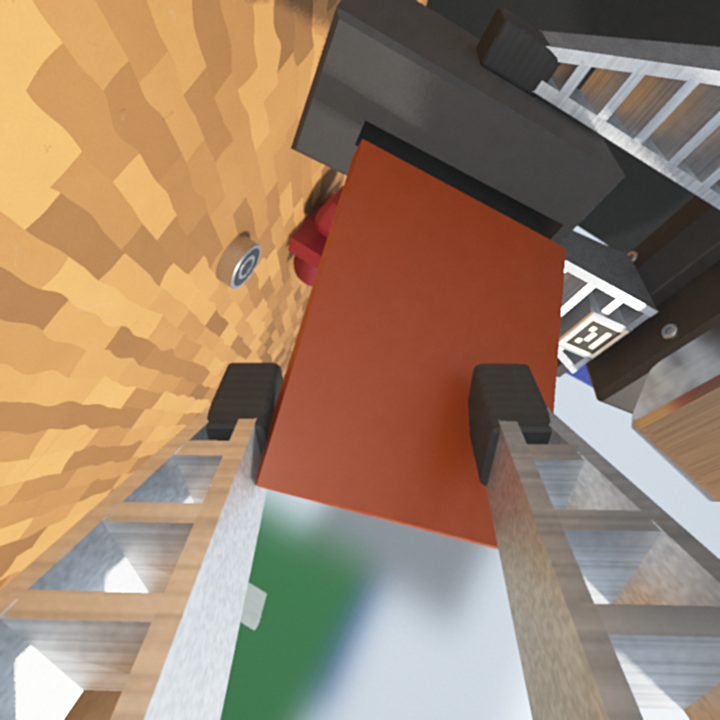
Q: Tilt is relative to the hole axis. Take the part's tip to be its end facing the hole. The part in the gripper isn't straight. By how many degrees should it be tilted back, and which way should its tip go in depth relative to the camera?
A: 17.3°, tip away from the camera

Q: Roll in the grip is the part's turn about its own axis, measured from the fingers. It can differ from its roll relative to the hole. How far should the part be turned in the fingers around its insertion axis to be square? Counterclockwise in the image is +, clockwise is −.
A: 25.0°

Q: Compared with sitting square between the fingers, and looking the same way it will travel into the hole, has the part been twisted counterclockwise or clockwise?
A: clockwise

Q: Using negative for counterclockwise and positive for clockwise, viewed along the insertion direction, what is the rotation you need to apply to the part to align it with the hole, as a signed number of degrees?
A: -2.3°

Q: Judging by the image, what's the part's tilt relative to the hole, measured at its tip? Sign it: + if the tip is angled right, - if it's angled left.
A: 11.8°

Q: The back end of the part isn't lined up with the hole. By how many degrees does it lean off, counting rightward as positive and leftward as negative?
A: -11.8°

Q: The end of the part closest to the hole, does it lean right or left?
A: It leans right.
